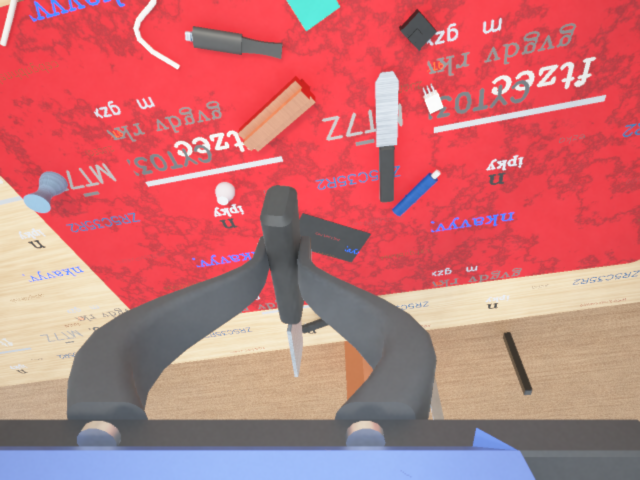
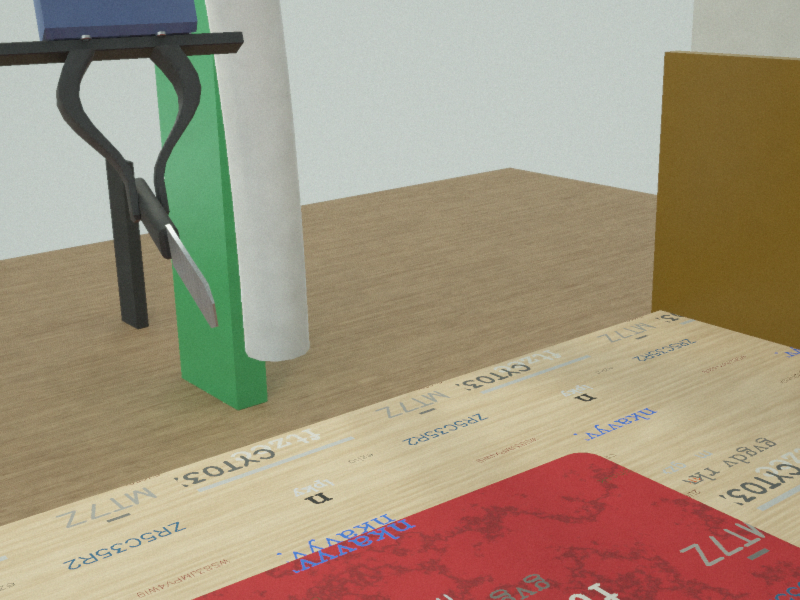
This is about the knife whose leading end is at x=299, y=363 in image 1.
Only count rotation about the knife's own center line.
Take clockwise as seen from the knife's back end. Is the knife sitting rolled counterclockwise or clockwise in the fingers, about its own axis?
Clockwise
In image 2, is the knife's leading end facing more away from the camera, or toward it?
Toward
